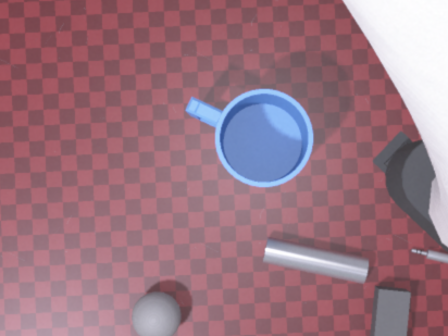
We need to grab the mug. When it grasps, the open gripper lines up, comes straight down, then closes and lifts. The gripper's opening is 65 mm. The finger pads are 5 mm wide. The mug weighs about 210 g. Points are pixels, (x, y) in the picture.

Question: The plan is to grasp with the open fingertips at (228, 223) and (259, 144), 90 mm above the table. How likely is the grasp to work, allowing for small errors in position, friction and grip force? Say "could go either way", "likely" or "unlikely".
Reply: could go either way
